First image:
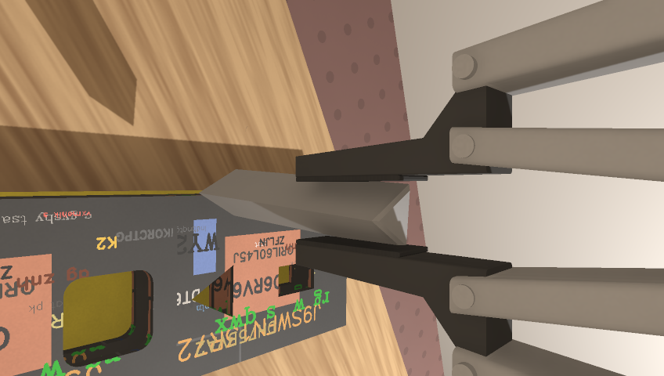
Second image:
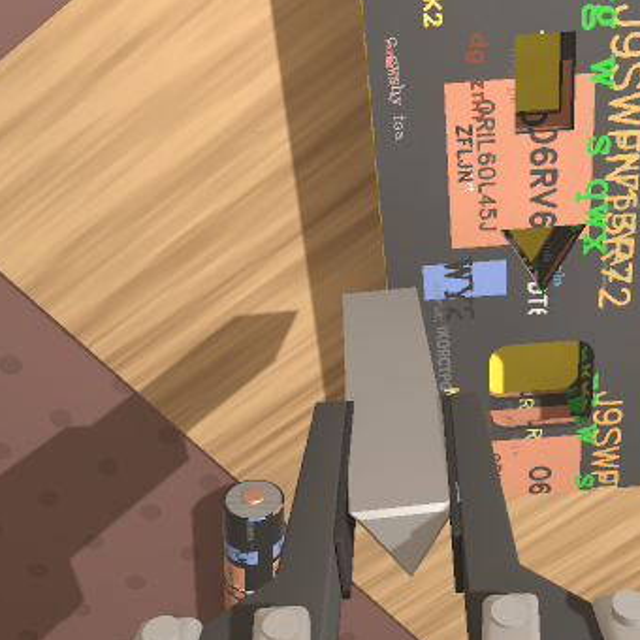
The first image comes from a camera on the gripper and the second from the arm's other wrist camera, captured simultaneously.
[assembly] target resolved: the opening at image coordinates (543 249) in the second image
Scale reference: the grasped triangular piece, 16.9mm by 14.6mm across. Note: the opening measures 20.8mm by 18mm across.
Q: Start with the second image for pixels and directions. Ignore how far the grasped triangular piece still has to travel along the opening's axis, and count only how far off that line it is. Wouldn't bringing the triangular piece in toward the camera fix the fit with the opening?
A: Yes
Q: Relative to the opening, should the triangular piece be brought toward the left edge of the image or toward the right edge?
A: It should be brought toward the right edge.
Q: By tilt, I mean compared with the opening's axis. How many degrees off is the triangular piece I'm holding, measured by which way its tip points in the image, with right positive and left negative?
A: -3°
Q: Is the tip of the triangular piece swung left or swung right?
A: It's swung left.
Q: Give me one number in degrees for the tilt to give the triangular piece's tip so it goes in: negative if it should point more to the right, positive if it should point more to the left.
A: -3°
